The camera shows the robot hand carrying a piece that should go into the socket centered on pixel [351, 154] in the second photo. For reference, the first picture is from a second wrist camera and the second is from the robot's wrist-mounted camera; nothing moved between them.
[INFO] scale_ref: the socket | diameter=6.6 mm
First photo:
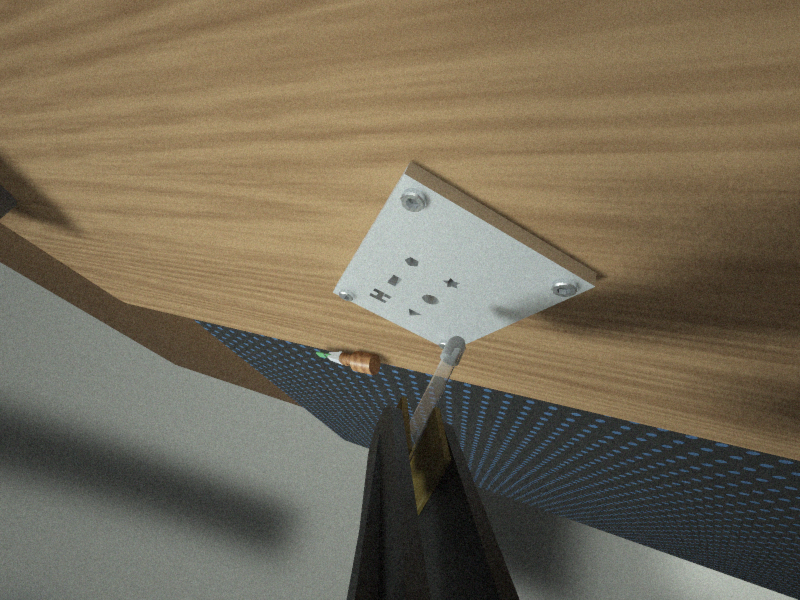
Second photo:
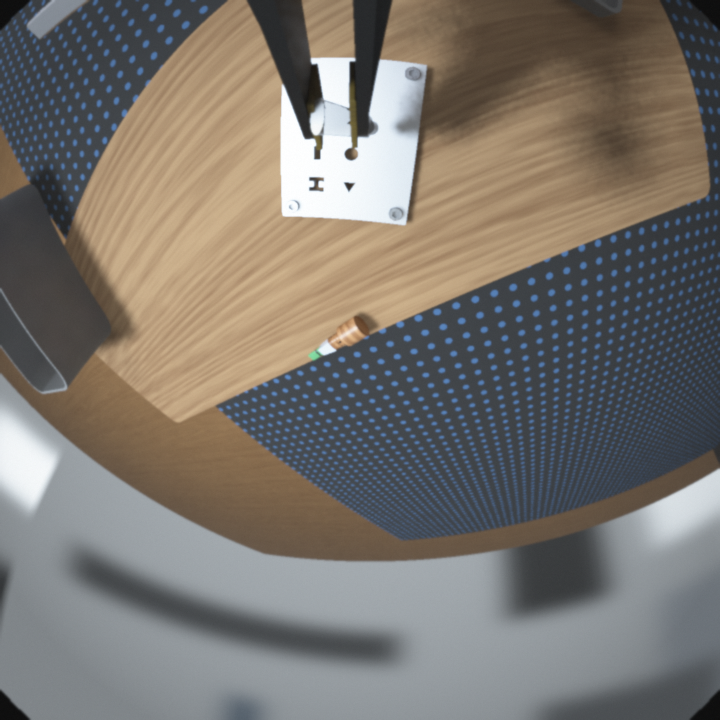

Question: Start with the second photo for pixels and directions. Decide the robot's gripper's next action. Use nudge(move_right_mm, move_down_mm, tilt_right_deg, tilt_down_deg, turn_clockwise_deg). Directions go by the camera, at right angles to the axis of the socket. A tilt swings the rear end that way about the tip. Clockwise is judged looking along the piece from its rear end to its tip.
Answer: nudge(-10.1, 12.5, 11, 3, 0)
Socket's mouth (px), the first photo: (430, 299)
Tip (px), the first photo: (459, 339)
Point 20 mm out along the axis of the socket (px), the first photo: (415, 346)
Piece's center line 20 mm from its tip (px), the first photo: (434, 390)
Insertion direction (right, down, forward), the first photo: [0.32, -0.82, 0.46]
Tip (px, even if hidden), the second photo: (371, 128)
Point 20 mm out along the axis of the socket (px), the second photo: (345, 158)
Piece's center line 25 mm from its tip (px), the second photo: (352, 123)
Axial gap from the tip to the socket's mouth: 16.7 mm
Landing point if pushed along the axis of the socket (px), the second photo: (374, 128)
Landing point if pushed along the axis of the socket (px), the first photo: (470, 298)
